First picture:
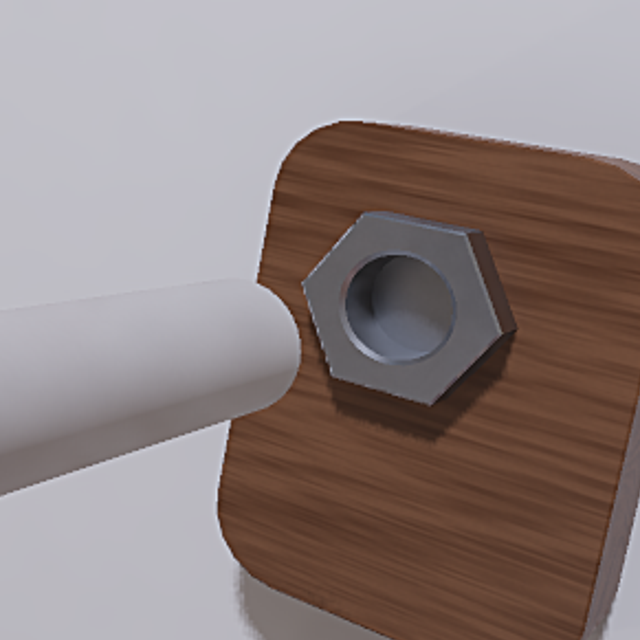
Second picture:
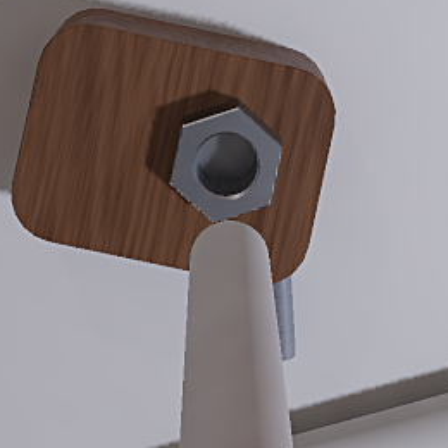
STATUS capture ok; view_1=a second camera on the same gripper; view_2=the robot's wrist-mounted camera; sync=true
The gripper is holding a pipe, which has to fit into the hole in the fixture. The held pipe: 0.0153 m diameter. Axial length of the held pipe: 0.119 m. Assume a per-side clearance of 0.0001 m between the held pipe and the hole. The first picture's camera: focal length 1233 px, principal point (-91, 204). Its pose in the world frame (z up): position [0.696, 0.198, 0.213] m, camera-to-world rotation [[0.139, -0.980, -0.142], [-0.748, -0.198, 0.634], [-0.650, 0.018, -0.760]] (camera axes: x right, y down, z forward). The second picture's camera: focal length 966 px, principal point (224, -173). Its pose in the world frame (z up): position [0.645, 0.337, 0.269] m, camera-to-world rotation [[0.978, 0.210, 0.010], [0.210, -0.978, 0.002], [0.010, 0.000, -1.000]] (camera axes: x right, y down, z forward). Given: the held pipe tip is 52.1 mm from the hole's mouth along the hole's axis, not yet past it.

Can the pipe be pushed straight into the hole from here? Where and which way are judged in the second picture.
Yes. It's lined up and straight, so guide it straight in.
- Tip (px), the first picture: (236, 345)
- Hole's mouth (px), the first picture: (395, 307)
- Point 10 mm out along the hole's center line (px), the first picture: (370, 313)
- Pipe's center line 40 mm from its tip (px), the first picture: (35, 392)
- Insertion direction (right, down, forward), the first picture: [0.65, -0.02, 0.76]
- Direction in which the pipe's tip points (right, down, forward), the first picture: [0.65, -0.02, 0.76]
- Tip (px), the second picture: (229, 260)
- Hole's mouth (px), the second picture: (226, 165)
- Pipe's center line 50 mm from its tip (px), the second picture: (235, 418)
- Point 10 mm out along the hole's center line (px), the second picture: (226, 180)
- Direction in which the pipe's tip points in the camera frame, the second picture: [-0.01, 0.00, 1.00]
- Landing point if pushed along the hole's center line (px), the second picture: (226, 165)
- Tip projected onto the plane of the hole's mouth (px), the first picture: (395, 307)
